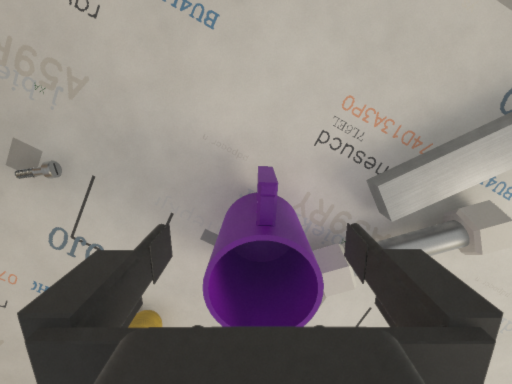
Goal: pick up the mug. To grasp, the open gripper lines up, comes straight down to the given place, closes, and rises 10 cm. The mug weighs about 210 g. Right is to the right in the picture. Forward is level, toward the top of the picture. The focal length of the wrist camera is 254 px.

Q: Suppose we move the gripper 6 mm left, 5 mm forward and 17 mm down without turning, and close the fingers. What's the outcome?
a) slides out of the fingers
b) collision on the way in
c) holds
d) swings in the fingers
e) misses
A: c

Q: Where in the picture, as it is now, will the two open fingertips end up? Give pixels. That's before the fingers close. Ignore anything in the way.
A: [169, 222] and [328, 221]

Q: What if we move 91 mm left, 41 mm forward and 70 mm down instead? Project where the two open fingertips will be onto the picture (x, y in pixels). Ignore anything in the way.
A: [86, 159] and [213, 158]

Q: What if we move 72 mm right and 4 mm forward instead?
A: [286, 234] and [462, 234]
